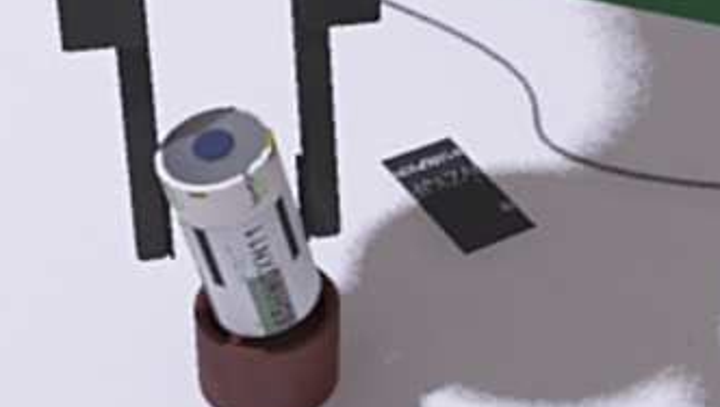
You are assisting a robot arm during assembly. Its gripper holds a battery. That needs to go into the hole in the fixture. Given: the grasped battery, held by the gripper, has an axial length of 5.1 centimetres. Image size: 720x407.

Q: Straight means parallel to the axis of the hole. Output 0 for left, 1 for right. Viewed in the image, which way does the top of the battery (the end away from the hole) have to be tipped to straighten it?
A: 1

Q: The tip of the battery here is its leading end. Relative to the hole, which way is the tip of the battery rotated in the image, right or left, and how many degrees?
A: Right, 12 degrees

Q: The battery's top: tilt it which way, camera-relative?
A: Away from the camera.

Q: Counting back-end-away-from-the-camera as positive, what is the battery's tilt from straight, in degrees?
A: -5 degrees
